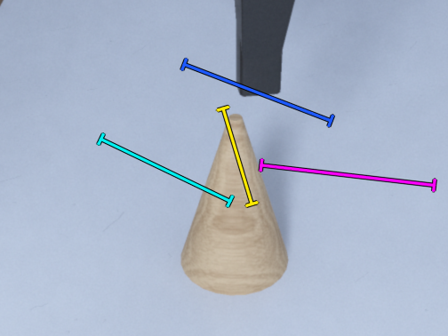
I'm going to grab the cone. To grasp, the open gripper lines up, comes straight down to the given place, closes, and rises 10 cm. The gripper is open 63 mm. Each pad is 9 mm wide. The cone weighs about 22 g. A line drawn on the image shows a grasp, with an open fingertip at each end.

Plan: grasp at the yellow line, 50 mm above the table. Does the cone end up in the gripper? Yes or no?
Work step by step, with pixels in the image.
Open fingertips: (223, 108) and (251, 204)
Way in: clear.
The fingers overlap it by 15 mm from their tips.
Width at the pads: 13 mm
Once gripped, the pads press on it about 15° from head-on.
Weight: about 22 g
Center of mass: (234, 222), 1 mm horizontally from the middle of where it's gripped
The pads can hold that.
Answer: Yes
